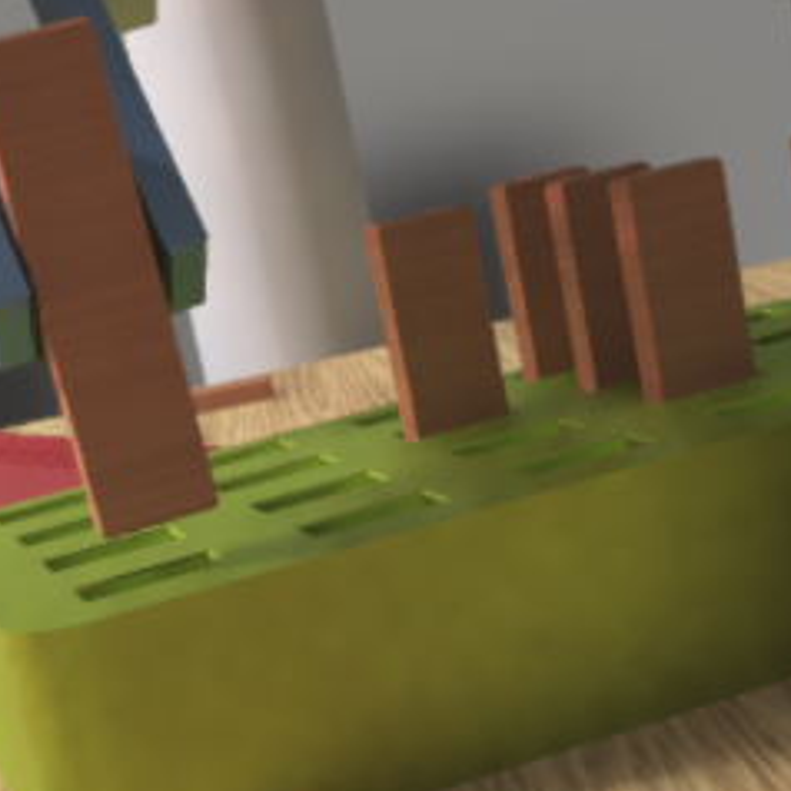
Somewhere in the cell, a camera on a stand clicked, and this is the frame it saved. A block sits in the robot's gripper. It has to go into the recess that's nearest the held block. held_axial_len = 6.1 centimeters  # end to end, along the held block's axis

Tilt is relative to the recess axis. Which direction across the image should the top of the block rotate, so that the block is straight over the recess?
Right
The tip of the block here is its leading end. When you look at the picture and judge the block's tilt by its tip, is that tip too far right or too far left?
The tip is too far right.
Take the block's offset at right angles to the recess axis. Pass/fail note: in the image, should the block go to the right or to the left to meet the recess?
To the left
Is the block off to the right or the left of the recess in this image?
The right
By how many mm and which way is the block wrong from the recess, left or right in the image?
2.7 mm right
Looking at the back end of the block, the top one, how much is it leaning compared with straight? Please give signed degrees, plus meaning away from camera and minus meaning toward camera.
+3°
